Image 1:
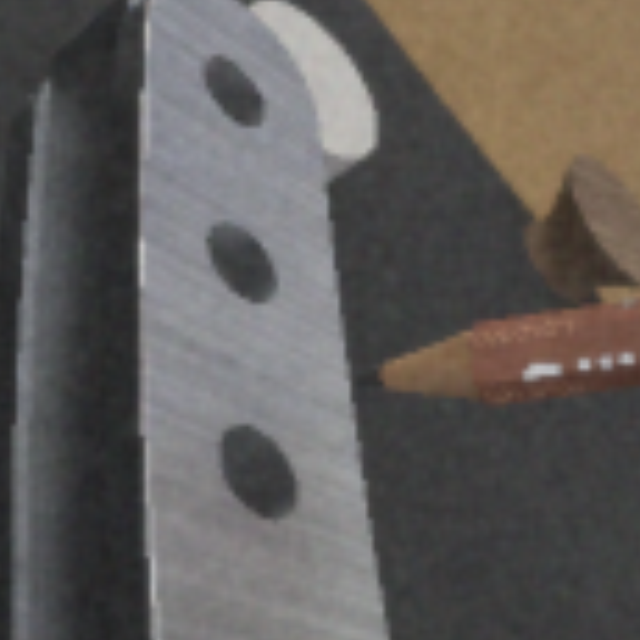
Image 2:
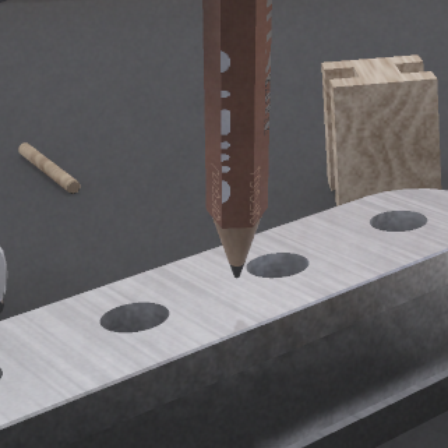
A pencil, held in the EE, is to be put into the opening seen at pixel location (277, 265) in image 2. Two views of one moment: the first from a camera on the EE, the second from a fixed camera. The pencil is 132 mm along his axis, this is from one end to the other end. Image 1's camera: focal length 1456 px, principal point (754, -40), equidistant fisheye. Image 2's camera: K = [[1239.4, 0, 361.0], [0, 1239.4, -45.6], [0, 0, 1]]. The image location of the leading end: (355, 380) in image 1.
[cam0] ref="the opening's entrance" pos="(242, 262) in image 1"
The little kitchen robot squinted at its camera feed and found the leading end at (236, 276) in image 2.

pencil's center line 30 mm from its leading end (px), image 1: (599, 348)
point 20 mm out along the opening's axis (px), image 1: (355, 181)
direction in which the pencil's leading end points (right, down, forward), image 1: [-0.98, 0.18, 0.05]
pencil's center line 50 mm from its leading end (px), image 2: (237, 42)
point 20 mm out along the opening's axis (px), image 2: (271, 161)
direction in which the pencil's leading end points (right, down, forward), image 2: [-0.06, 0.83, 0.55]
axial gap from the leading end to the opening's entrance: 6.3 mm
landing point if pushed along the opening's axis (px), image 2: (239, 311)
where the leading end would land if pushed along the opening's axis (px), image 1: (318, 403)

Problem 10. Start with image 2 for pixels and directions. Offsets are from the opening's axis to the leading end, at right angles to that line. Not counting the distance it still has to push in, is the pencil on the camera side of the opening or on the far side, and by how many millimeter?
On the camera side, 18.4 mm.

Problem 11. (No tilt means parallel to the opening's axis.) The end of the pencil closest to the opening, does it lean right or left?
It leans left.

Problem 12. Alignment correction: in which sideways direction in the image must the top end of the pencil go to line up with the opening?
Left

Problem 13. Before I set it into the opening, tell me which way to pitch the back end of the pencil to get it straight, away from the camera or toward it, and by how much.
Away from the camera by 25°

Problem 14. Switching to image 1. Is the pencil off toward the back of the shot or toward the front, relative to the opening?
Toward the front

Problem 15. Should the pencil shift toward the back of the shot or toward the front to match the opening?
Toward the back
